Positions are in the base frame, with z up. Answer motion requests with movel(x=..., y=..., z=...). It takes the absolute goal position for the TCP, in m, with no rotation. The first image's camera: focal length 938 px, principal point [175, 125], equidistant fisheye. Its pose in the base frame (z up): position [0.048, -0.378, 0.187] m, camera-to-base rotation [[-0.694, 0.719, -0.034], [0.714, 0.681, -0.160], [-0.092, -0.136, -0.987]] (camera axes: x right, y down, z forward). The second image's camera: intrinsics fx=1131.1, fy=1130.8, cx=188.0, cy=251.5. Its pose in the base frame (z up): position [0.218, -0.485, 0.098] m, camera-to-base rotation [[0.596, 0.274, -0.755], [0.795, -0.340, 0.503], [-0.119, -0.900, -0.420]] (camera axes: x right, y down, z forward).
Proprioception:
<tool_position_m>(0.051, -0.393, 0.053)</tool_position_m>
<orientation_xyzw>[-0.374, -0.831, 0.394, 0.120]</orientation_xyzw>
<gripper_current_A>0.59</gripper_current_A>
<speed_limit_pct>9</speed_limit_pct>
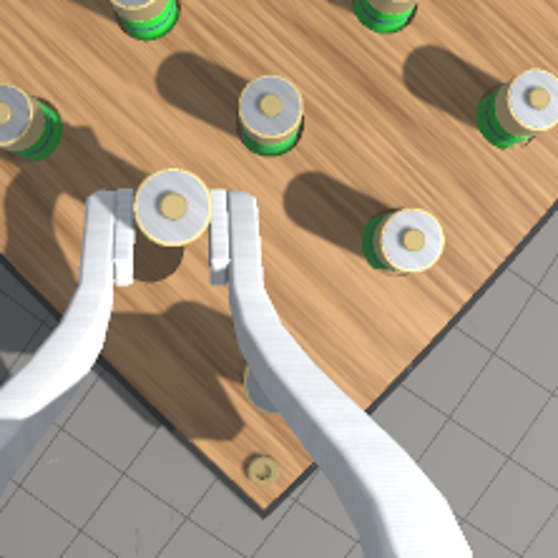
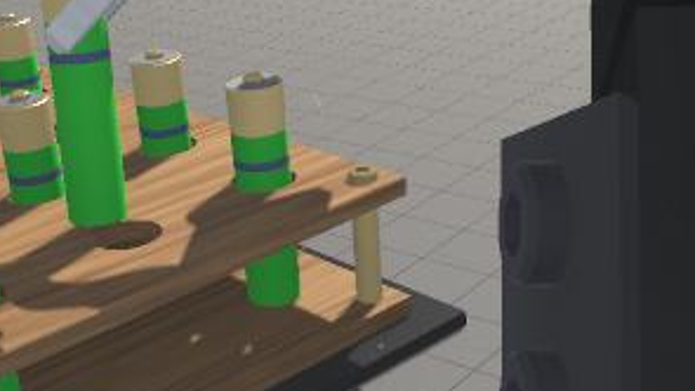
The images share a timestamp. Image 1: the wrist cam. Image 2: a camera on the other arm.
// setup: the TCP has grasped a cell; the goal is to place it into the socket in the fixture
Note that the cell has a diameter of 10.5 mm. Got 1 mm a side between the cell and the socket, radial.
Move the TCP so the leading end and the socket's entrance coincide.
movel(x=0.057, y=-0.391, z=0.051)
